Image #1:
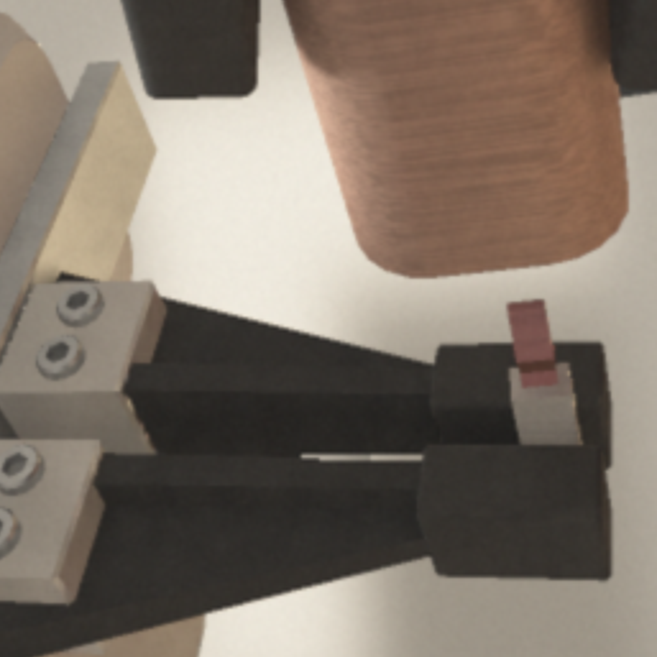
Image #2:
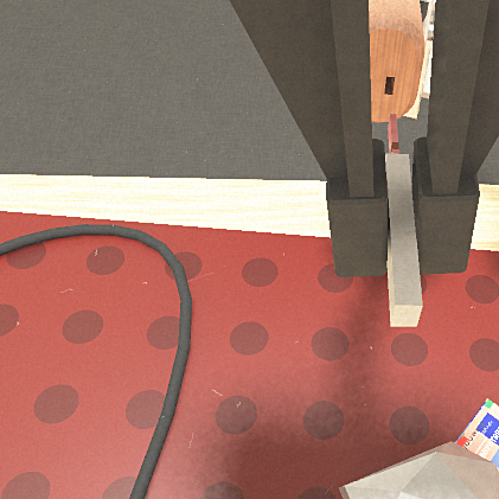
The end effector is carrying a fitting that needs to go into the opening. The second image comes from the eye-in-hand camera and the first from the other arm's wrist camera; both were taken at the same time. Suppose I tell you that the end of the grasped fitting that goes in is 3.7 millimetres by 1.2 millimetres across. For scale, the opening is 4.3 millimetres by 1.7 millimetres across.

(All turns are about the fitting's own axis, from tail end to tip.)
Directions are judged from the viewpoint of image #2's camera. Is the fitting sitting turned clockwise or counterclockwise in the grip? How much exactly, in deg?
clockwise, 6.1 degrees
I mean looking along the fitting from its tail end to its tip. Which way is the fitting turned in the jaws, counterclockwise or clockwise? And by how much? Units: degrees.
clockwise, 6.1 degrees
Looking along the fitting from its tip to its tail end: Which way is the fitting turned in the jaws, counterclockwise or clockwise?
counterclockwise
